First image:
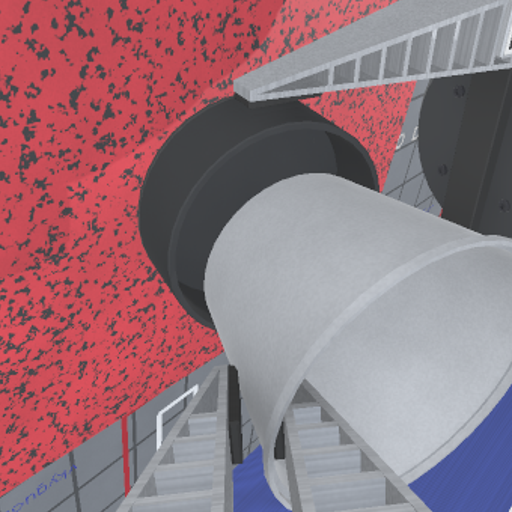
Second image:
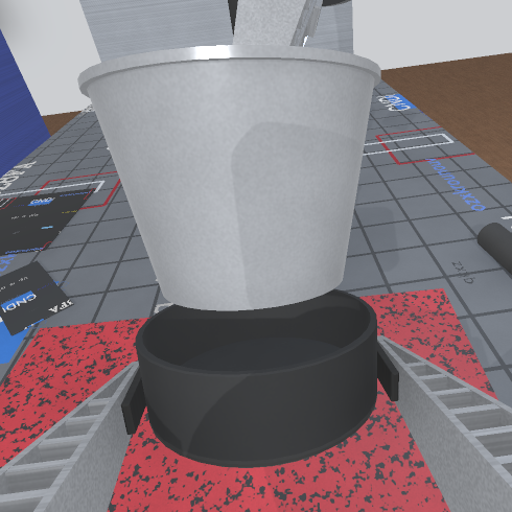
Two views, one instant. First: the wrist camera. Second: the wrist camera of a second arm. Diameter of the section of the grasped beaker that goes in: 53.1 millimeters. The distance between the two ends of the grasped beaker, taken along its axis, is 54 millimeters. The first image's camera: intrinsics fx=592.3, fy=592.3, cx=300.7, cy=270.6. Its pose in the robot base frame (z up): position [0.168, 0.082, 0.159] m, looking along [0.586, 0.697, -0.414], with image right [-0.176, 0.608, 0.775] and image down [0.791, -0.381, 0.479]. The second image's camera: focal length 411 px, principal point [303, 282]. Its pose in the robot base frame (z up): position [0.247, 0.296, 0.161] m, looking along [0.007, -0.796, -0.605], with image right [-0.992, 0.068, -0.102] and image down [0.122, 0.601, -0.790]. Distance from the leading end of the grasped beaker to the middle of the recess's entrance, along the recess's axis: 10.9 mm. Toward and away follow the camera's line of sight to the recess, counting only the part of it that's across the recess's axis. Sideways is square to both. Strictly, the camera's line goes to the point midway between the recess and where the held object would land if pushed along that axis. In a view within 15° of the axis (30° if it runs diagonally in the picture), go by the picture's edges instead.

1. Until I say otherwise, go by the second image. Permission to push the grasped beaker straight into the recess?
Yes. It's lined up and straight, so slide it straight in.
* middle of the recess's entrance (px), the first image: [283, 238]
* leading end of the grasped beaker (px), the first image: [293, 261]
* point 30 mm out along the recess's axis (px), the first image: [342, 295]
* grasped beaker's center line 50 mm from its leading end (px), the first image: [409, 380]
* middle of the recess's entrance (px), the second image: [259, 317]
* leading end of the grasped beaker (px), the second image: [254, 279]
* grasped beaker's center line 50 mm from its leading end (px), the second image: [238, 99]
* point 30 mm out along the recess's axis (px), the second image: [250, 217]
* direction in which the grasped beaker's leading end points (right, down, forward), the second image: [0.05, 0.96, 0.28]
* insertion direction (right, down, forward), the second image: [0.05, 0.96, 0.28]
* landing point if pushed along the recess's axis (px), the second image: [257, 313]
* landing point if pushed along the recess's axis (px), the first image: [273, 242]
